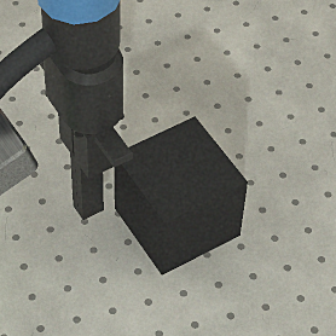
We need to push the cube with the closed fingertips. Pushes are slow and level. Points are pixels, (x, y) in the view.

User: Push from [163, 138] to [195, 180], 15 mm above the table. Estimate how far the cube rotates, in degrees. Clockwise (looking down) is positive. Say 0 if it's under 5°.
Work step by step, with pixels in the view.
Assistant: In the view, it goes mostly down.
The center of mass is at [178, 195]. Projected to the push's height, it's at [177, 208].
The push's line passes right of the center of mass.
Pushing down, right of the center of mass, turns it clockwise.
Answer: 20
